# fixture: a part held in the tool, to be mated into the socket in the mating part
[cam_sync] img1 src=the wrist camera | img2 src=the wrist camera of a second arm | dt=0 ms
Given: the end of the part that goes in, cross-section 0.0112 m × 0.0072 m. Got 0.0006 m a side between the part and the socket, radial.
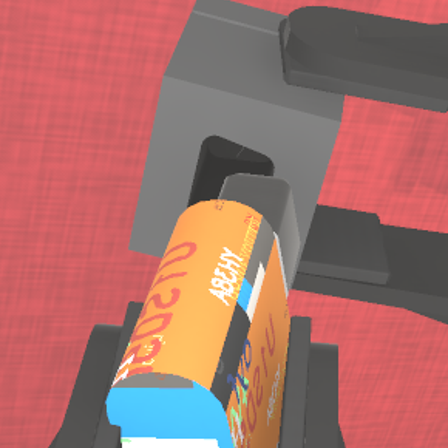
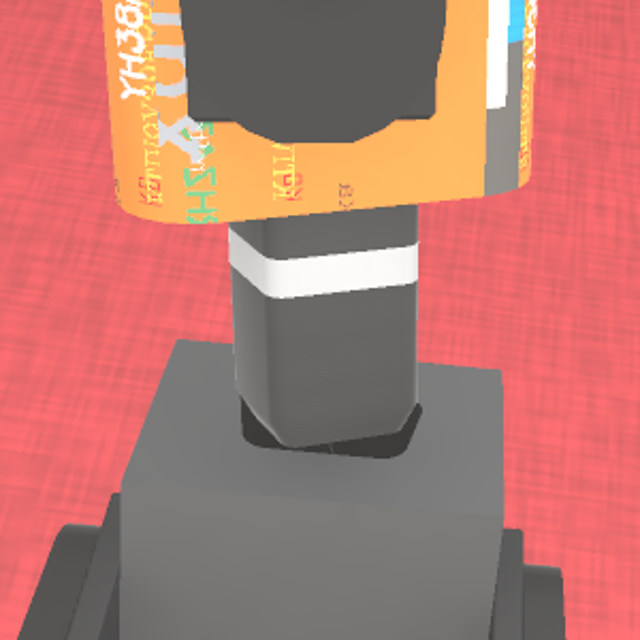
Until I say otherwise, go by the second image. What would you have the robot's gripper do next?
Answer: Swing the part's back end 5 degrees right and 3 degrees towards the camera, pivoting on its tip. Turn it 21 degrees clockwise, as seen from its back end. Move the part 4.4 mm away from the camera. Then push it straight in.
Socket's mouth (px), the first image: (230, 188)
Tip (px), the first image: (266, 206)
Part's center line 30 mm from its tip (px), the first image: (207, 404)
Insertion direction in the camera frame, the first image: [0.06, -0.51, 0.86]
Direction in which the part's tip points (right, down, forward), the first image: [0.12, -0.57, 0.82]
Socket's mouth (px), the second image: (328, 421)
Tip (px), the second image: (333, 419)
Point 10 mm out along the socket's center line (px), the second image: (338, 286)
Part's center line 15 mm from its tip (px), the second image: (329, 197)
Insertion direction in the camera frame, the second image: [-0.11, 0.89, 0.44]
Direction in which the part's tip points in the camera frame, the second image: [-0.03, 0.91, 0.41]
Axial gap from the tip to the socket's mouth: 2.7 mm
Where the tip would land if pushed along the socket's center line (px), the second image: (330, 455)
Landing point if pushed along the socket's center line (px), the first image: (269, 194)

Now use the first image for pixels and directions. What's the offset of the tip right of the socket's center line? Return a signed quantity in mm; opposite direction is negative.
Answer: 4.4

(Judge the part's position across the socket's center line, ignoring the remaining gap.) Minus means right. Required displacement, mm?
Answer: 4.4 mm
